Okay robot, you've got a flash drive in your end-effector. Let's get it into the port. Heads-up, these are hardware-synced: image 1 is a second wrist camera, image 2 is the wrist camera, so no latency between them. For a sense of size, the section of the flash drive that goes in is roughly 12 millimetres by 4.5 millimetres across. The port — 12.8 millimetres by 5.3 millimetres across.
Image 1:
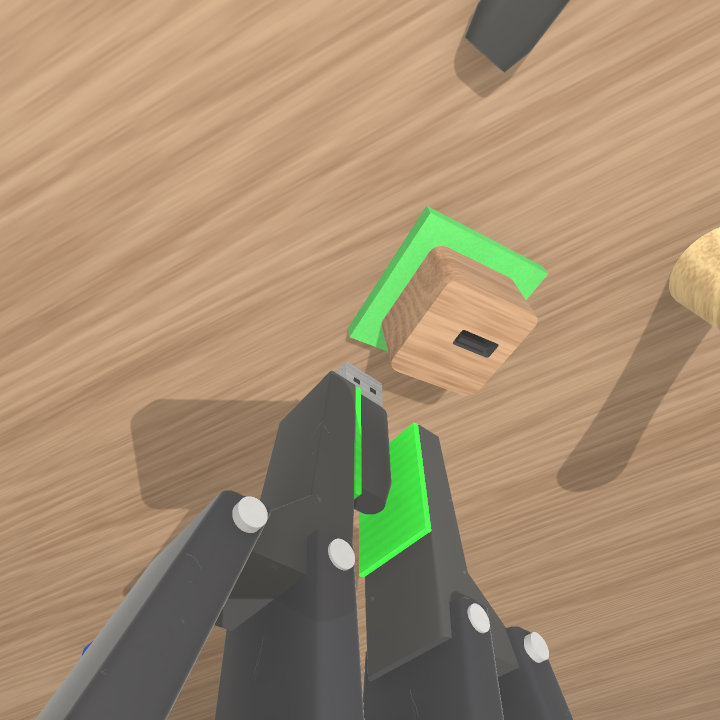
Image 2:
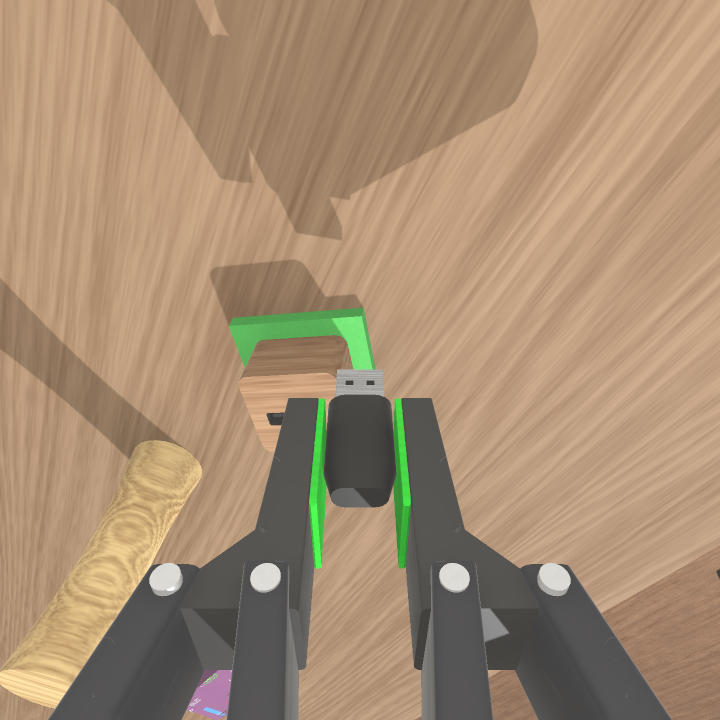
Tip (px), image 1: (359, 377)
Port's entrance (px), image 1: (475, 344)
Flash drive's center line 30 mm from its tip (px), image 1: (359, 462)
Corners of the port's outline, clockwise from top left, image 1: (462, 329), (499, 344), (488, 358), (451, 343)
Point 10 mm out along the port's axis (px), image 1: (487, 367)
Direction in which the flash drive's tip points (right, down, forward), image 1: [0.00, -0.60, 0.80]
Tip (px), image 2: (359, 375)
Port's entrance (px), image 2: (288, 418)
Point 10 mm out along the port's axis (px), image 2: (279, 443)
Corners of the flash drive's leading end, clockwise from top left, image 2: (336, 369), (383, 369), (382, 382), (337, 382)
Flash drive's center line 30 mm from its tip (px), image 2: (359, 461)
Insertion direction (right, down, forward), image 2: [0.13, -0.62, 0.78]
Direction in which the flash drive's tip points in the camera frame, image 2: [0.00, -0.60, 0.80]
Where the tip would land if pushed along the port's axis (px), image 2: (362, 363)
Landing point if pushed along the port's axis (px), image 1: (357, 365)
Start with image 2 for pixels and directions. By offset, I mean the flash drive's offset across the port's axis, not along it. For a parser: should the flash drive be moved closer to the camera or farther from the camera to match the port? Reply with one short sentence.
It should be moved farther from the camera.
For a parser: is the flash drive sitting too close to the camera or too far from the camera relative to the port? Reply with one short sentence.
It is too close to the camera.
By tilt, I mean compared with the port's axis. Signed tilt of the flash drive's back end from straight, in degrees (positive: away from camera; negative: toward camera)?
-4°
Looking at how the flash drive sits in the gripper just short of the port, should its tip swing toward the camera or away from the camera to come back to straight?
Its tip should swing 4° toward the camera.
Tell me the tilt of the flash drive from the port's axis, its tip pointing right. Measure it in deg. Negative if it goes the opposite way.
-7
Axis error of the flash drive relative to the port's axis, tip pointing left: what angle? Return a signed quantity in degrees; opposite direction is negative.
7
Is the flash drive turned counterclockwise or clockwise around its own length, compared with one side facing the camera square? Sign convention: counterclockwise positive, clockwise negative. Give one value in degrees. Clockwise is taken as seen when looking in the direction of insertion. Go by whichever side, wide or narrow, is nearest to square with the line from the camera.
0
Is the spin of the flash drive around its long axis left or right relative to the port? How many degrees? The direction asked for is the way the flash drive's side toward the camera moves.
Right, 10°
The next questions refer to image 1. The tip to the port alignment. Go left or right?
Right
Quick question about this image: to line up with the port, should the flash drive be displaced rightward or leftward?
It should be displaced rightward.
